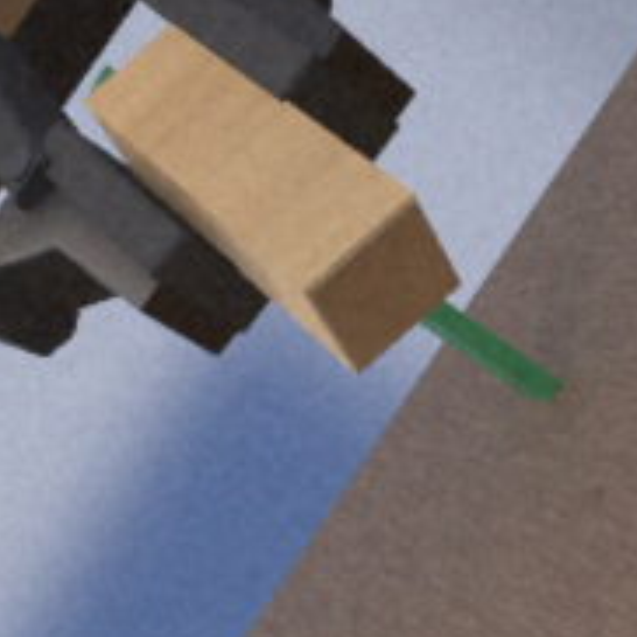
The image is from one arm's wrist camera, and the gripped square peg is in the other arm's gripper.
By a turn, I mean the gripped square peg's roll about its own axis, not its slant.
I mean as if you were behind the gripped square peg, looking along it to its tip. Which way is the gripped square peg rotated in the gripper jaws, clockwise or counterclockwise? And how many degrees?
16.3 degrees counterclockwise

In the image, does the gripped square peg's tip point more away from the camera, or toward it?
Toward

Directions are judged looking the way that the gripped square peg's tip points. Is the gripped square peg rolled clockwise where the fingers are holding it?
No
